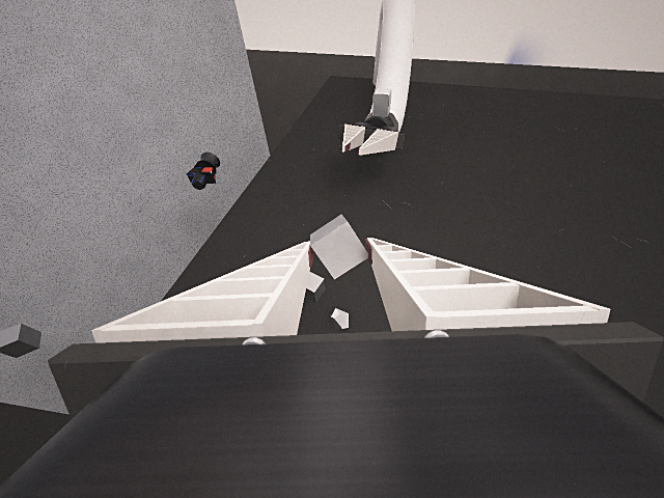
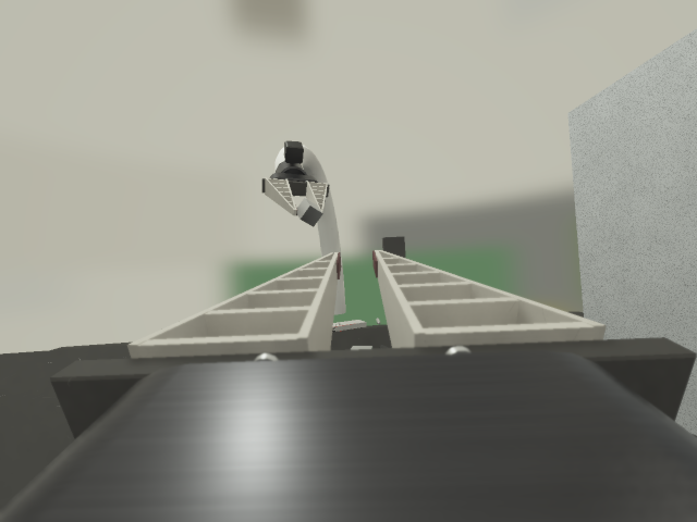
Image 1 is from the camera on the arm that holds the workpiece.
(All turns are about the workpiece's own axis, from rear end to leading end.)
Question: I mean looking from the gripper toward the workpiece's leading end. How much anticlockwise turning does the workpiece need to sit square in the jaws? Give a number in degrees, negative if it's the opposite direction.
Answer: -30

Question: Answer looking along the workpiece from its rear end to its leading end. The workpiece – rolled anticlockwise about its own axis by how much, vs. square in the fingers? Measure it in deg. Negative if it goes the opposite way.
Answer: 30

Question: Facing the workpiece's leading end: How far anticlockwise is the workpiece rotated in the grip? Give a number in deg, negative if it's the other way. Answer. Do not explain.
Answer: -30
